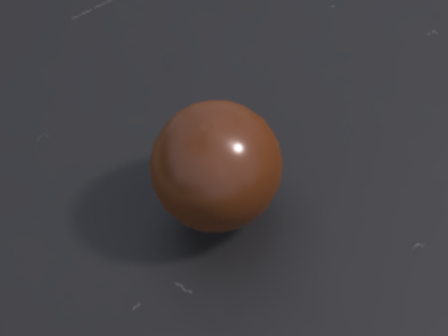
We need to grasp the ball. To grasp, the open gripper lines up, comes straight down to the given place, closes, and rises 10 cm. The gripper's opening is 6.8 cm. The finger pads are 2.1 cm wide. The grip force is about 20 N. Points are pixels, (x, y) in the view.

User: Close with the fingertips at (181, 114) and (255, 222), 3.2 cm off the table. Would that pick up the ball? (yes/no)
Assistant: yes
